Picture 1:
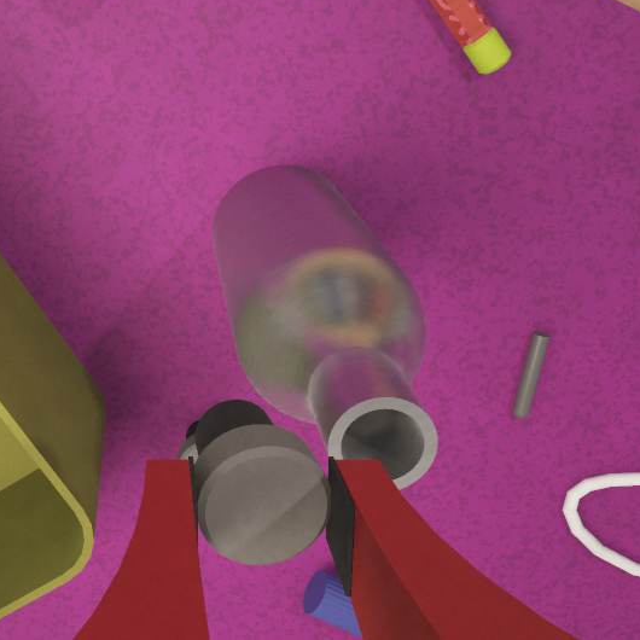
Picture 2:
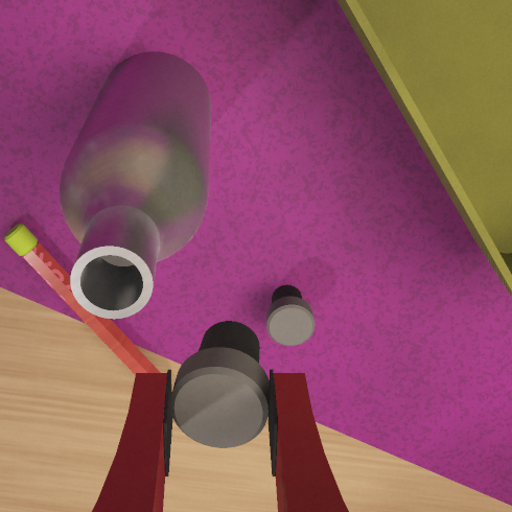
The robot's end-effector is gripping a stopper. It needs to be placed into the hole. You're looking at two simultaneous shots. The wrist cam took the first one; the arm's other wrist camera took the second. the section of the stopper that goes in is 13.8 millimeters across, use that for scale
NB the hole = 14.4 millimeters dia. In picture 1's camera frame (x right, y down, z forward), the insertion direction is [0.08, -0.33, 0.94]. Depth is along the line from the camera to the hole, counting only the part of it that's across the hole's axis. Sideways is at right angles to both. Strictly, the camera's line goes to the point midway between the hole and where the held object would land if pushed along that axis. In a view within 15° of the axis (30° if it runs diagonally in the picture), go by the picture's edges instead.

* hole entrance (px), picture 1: (382, 445)
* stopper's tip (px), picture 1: (233, 435)
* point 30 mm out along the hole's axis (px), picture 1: (428, 542)
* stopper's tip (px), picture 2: (230, 346)
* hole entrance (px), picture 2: (111, 283)
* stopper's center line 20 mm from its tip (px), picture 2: (220, 401)
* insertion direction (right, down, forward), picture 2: [0.00, -0.41, 0.91]
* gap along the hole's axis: 12.7 mm
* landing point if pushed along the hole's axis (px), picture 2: (230, 316)
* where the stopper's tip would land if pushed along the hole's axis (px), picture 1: (227, 401)
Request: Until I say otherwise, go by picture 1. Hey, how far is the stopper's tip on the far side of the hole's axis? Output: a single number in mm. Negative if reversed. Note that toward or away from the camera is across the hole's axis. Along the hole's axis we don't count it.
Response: -16.8
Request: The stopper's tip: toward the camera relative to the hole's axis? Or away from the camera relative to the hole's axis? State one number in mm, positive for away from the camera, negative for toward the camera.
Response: -16.8
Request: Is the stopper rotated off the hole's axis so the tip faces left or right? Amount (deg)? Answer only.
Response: left, 6.4°
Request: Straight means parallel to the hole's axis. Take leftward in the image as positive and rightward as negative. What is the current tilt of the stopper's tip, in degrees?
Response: 6.4°
